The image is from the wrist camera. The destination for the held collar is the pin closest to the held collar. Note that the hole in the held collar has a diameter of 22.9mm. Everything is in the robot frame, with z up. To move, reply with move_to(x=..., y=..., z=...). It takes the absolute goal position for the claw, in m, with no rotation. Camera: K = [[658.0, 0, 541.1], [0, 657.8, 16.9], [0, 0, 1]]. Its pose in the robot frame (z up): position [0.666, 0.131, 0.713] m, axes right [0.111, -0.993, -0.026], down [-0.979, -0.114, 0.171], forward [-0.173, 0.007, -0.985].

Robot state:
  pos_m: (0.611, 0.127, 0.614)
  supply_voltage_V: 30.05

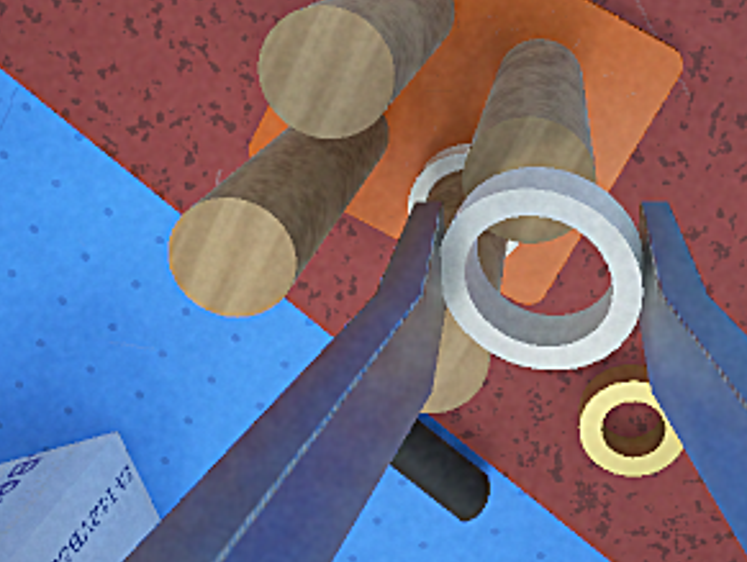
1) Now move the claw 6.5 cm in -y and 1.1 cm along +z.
move_to(x=0.611, y=0.062, z=0.625)
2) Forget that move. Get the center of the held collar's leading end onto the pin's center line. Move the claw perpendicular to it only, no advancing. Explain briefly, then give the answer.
Now at (0.611, 0.127, 0.614)
Move by (0.010, 0.004, 0.000)
x: 0.611 + 0.010 = 0.621
y: 0.127 + 0.004 = 0.131
z: 0.614 + 0.000 = 0.614
So: move_to(x=0.621, y=0.131, z=0.614)
